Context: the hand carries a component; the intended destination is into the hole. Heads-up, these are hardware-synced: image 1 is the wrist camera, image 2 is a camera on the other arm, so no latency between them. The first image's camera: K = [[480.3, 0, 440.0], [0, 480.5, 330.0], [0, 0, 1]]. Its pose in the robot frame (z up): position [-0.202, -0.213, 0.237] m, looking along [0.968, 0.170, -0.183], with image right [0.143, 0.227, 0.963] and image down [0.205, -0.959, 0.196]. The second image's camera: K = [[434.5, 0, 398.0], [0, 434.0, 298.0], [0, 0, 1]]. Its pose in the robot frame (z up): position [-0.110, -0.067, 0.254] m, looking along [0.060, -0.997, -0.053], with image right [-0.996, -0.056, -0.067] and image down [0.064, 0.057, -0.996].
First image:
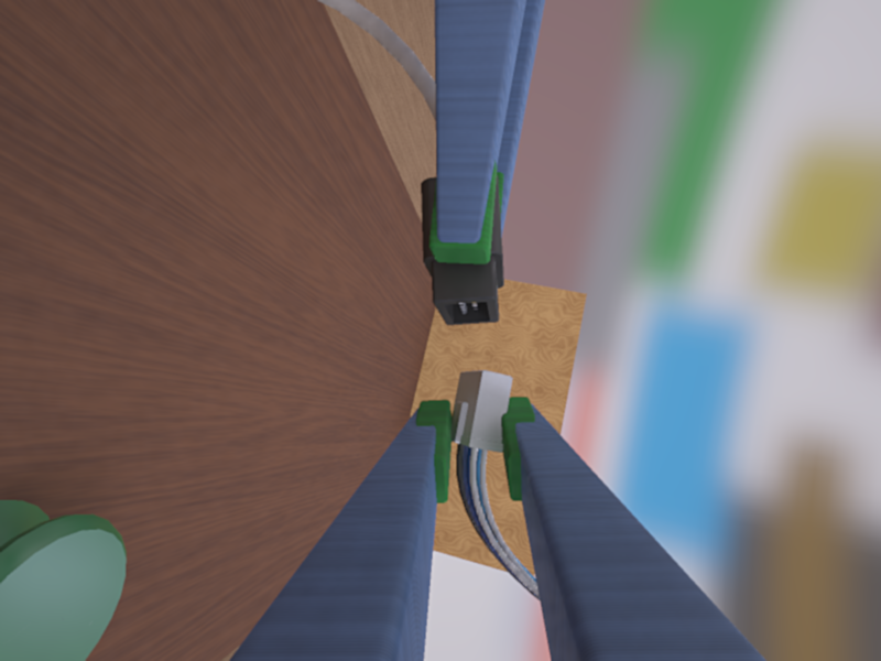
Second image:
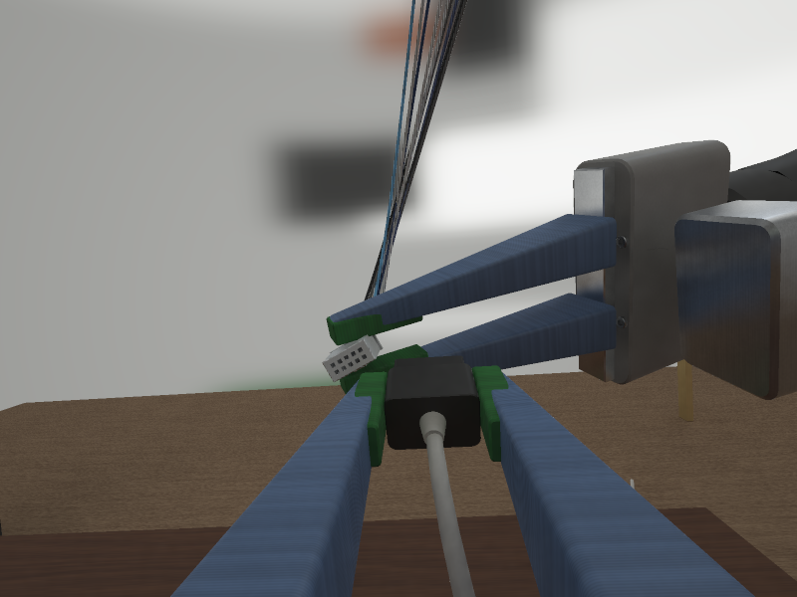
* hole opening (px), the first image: [468, 313]
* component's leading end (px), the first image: [485, 374]
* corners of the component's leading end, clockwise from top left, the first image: [460, 371], [483, 369], [512, 376], [486, 377]
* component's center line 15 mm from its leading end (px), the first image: [473, 435]
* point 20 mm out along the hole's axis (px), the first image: [473, 415]
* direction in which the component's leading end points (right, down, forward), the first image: [0.20, -0.96, 0.17]
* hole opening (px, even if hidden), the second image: [429, 374]
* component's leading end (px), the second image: [348, 361]
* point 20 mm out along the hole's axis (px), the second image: [427, 346]
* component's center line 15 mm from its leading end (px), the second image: [355, 351]
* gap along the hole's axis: 9.1 mm
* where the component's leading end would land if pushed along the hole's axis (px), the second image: [344, 375]
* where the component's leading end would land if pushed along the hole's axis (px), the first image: [483, 337]
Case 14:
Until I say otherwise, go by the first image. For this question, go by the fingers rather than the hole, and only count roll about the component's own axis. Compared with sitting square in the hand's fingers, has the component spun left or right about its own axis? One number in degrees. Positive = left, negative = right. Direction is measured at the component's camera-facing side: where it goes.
-21.8
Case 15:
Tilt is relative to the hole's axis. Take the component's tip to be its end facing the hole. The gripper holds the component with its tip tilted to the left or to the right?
The tip is tilted to the right.
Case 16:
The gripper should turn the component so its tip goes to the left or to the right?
So the tip goes to the left.
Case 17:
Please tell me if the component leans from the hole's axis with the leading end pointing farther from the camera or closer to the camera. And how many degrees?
closer, 0.9°
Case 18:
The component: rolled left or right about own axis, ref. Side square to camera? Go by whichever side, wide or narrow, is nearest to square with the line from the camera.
right
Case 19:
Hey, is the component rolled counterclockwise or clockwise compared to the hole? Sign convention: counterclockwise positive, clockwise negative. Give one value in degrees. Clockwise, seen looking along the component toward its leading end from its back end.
-26.0
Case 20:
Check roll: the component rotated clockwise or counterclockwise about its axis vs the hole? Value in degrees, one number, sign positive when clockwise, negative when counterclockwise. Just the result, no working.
26.0
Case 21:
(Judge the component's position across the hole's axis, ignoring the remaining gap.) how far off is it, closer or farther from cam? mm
farther, 25.0 mm
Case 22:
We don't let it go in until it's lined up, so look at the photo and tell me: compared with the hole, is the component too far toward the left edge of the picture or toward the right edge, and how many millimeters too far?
Toward the right edge, 2.9 mm
